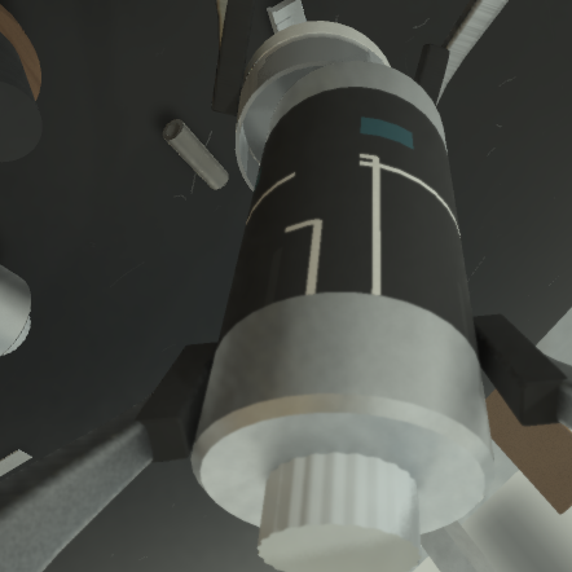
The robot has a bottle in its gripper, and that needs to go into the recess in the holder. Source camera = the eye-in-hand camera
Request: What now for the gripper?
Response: Tilt the bottle's tail end 6° right, pivoting on its leading end. Move the bottle 10.6 mm left and 7.8 mm to the far side. Then guide it straight in.
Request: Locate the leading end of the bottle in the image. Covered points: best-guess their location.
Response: [355, 149]
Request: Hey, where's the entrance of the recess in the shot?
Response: [323, 151]
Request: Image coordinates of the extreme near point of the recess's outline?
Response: [310, 66]
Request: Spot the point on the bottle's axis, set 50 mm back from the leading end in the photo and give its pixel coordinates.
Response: [351, 253]
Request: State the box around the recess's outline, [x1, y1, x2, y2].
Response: [239, 66, 405, 219]
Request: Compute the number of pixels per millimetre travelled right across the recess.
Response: 2.9
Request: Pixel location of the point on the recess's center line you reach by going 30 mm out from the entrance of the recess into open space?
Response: [328, 203]
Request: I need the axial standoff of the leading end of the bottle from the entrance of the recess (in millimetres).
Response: 14.6 mm
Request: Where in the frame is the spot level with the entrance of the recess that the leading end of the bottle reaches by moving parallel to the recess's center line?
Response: [351, 125]
